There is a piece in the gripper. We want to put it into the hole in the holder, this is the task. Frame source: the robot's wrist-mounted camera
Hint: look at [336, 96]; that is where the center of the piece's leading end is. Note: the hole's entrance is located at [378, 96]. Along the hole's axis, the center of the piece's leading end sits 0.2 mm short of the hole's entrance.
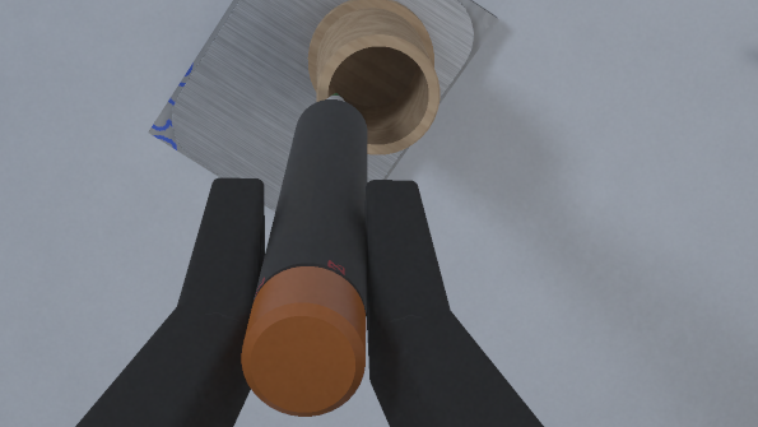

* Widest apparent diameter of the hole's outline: 101 px
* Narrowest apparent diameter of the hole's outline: 98 px
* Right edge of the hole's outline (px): [428, 96]
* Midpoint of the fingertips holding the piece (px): [314, 218]
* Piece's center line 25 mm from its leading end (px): [332, 127]
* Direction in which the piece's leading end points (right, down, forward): [0.06, -0.27, 0.96]
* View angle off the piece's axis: 13 deg
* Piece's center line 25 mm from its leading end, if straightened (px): [338, 127]
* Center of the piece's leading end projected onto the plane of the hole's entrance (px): [336, 96]
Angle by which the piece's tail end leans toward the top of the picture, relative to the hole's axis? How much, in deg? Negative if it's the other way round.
0
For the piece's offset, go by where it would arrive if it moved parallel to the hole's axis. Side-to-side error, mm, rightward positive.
-8.3 mm
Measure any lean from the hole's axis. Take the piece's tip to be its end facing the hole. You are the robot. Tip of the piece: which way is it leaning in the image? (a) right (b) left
a
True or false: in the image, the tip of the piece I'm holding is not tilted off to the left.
True
